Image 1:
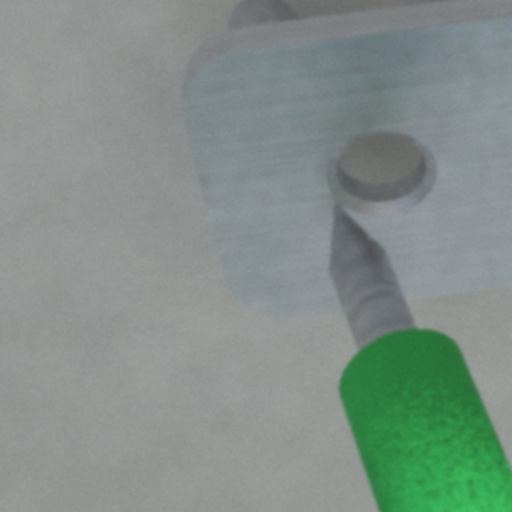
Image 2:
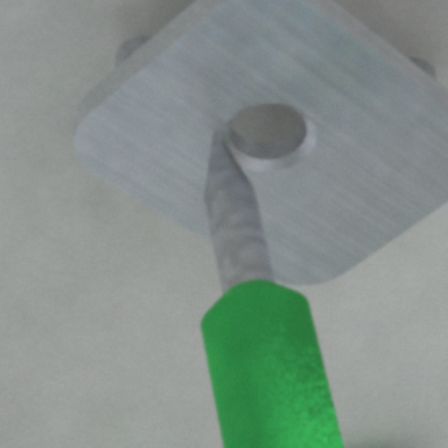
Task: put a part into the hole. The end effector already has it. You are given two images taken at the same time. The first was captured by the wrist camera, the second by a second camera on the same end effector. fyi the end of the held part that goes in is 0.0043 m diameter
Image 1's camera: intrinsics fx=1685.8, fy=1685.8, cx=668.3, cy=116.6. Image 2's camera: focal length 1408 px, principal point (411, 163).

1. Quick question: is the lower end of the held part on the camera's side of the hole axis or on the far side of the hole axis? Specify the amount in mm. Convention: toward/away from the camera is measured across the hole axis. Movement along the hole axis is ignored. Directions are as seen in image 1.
Far side, 2.9 mm

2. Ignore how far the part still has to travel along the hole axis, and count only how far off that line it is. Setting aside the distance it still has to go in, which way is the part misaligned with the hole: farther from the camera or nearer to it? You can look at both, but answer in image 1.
Farther

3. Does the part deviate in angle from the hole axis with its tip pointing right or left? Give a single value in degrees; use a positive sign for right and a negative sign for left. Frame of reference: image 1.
-12
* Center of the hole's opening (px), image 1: (382, 174)
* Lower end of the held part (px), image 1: (337, 209)
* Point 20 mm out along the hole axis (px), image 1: (398, 370)
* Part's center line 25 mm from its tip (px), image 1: (430, 451)
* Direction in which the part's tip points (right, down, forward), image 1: [-0.38, -0.58, 0.72]
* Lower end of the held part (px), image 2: (216, 135)
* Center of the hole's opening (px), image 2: (268, 137)
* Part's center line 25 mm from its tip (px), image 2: (272, 396)
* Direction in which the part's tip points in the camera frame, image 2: [-0.25, -0.79, 0.56]
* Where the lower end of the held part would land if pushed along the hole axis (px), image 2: (216, 133)
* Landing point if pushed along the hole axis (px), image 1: (337, 207)
